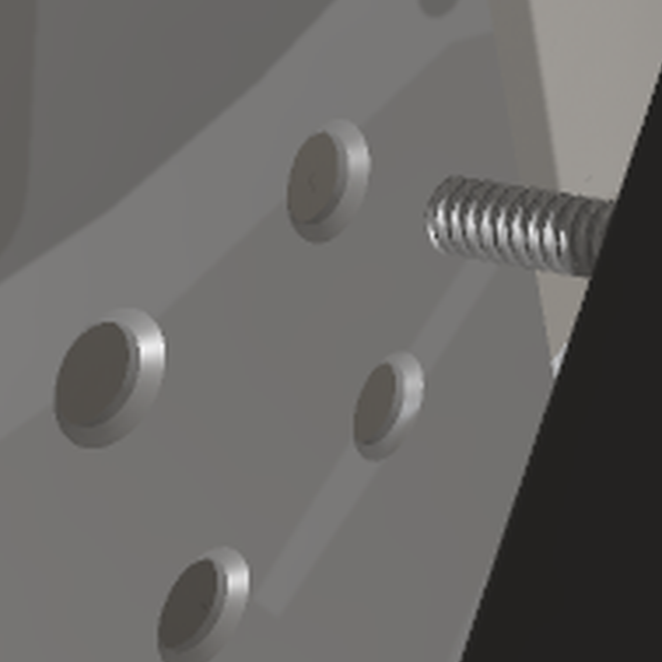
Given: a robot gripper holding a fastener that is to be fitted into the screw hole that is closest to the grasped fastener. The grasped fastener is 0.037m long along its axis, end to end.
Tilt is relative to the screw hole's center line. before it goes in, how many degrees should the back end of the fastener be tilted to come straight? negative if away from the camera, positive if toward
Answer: -5°

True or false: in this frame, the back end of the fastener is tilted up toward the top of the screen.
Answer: True

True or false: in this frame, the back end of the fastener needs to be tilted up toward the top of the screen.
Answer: False

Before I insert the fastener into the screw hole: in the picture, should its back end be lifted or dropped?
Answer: Dropped
